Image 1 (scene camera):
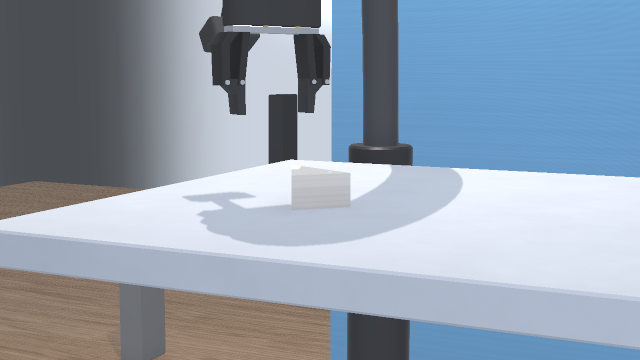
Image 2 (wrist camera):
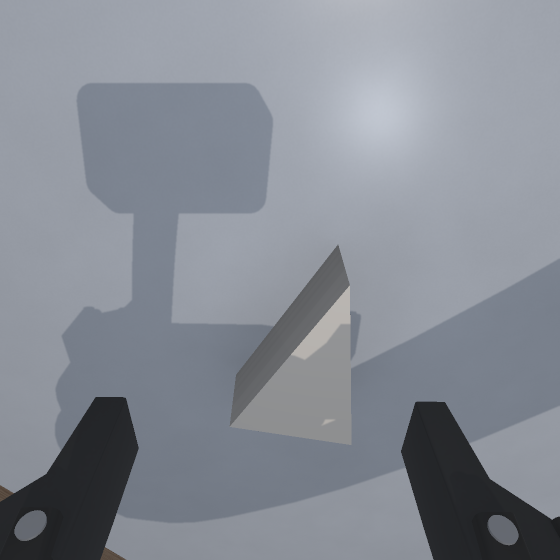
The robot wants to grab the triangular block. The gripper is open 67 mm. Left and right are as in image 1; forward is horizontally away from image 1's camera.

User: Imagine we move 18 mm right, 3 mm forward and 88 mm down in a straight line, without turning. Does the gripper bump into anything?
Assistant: Yes
